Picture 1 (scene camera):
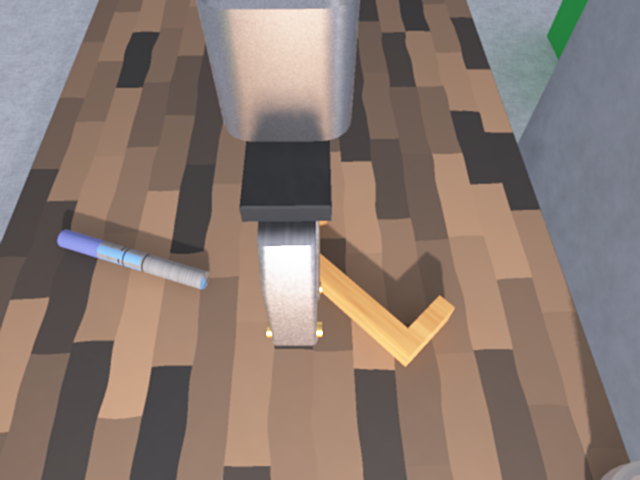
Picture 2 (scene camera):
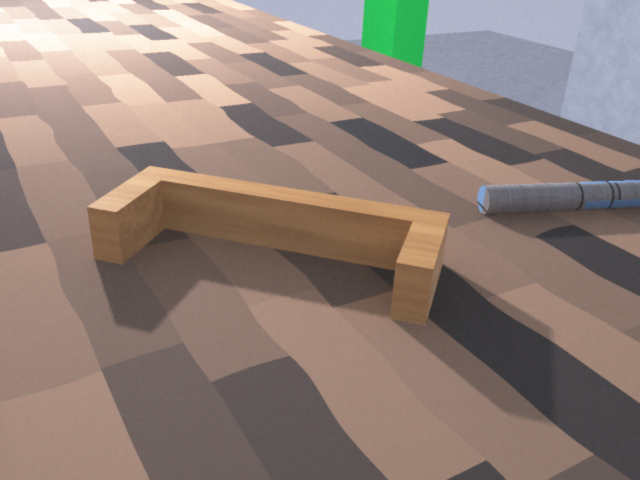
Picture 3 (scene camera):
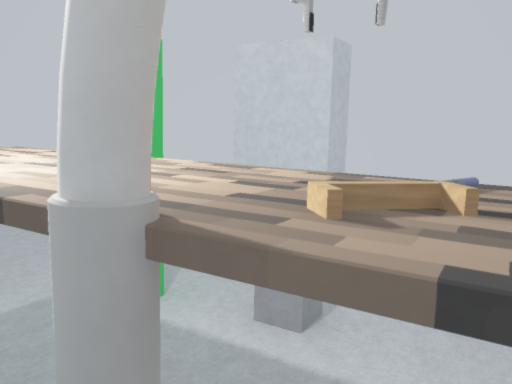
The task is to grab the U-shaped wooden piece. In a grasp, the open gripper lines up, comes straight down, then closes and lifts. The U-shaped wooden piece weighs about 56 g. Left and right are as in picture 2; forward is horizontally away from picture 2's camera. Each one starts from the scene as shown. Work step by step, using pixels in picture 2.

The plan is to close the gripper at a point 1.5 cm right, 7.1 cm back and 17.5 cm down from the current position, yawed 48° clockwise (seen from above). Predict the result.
Open fingertips: (273, 256) and (327, 193)
Their height above the table: 1.3 cm
Way in: clear.
The fingers overlap it by 1.3 cm from their tips.
Width at the pads: 1.4 cm
Once gripped, the pads press on it head-on.
Weight: about 56 g
Center of mass: (279, 226), 1.3 cm horizontally from the middle of where it's gripped
The pads can hold that.
Answer: It's held firmly, and lifts cleanly.

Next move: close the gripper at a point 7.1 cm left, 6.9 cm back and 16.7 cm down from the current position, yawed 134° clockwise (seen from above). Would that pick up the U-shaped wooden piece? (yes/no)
Open fingertips: (56, 188) and (196, 211)
Their height above the table: 2.1 cm
Way in: clear.
The fingers overlap it by 0.5 cm from their tips.
Width at the pads: 1.5 cm
Once gripped, the pads press on it head-on.
Weight: about 56 g
Center of mass: (279, 226), 7.2 cm horizontally from the middle of where it's gripped
The pads can hold that.
Answer: yes

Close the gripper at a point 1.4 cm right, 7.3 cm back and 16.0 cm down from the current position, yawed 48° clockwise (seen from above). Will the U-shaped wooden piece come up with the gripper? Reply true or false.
Open fingertips: (270, 226) and (326, 167)
Their height above the table: 2.9 cm
Way in: clear.
Between the pads: nothing. They close 0.2 cm short of it.
Answer: false
